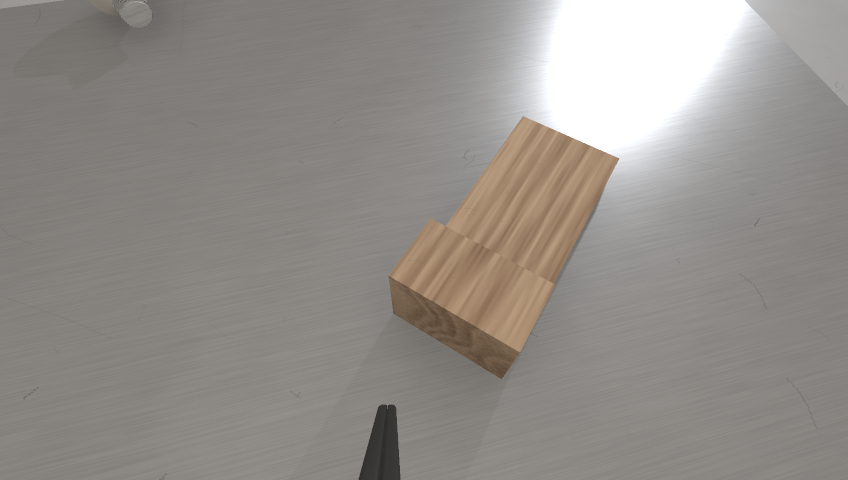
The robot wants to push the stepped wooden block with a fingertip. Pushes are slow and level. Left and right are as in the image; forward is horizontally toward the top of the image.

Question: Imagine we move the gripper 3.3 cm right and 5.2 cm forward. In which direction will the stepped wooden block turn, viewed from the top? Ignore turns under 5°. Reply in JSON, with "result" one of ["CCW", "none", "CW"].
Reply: {"result": "none"}

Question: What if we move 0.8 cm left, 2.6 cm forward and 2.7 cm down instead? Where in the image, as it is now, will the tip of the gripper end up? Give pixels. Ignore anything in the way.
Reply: [374, 355]

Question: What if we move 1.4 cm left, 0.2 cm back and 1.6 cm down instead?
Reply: [350, 427]
